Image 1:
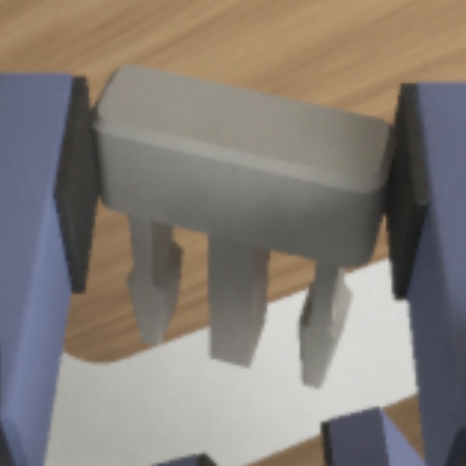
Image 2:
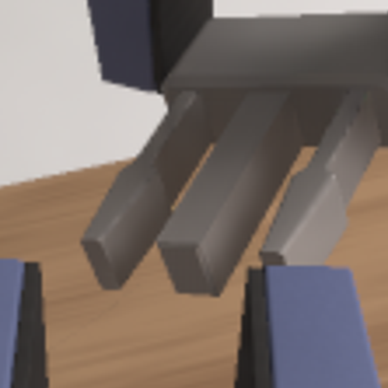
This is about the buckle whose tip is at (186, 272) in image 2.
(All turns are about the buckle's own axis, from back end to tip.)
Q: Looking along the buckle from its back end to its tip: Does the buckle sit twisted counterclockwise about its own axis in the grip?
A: no

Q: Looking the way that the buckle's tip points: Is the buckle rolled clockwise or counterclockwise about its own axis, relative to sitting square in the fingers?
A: clockwise
